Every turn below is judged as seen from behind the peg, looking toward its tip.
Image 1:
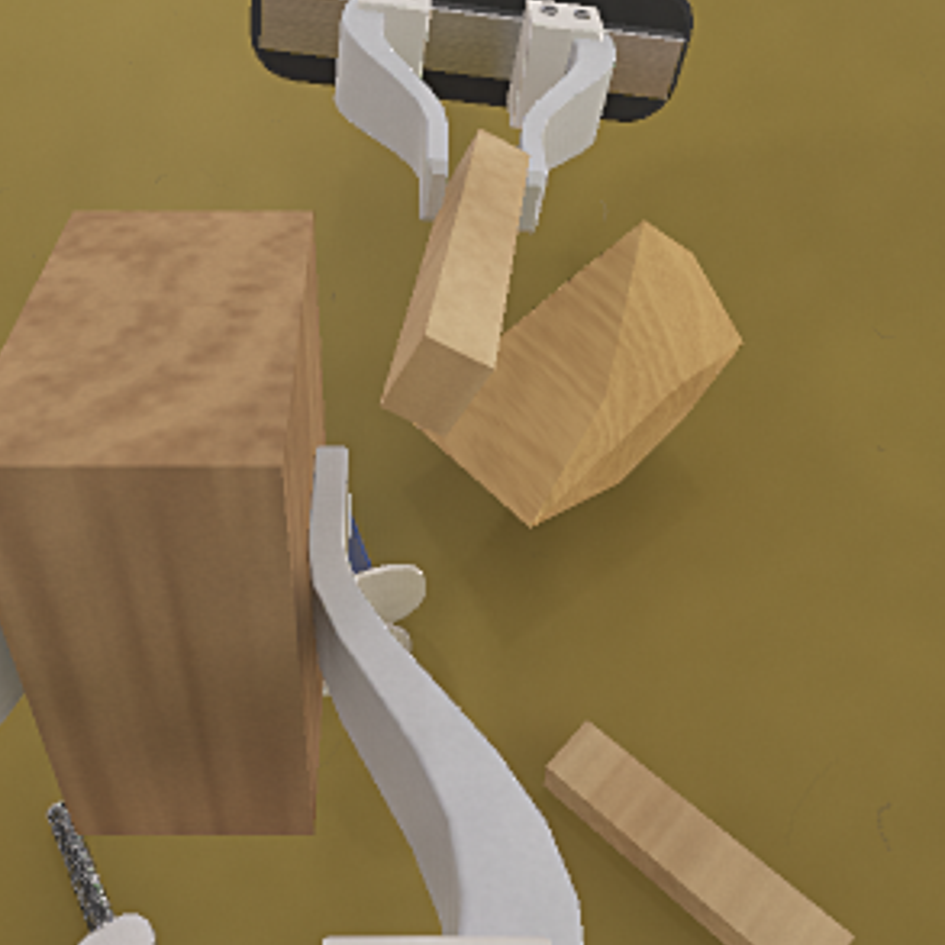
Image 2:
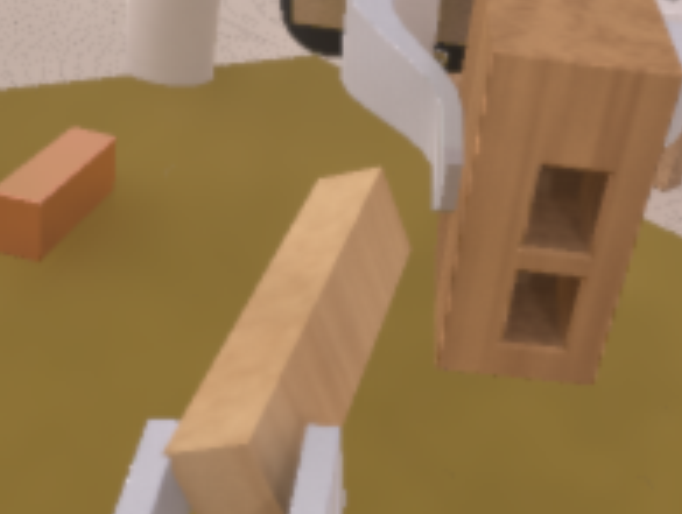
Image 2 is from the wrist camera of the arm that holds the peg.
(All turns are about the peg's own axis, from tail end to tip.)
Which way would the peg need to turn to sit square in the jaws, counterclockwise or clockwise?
Clockwise
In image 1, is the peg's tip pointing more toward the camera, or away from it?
Toward
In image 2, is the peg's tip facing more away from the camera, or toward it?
Away
